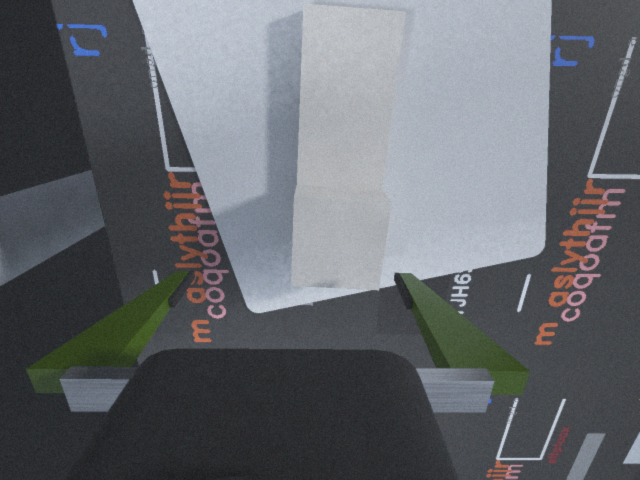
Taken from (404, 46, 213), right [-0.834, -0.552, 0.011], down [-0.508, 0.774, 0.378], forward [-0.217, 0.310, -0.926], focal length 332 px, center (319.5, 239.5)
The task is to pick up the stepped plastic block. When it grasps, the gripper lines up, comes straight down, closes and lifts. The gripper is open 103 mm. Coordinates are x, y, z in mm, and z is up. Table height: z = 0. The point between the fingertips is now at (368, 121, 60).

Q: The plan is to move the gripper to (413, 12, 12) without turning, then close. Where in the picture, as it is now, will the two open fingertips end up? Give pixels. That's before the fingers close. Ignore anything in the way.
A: (238, 32) and (435, 36)

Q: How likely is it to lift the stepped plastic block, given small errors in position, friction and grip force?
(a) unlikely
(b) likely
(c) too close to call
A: c
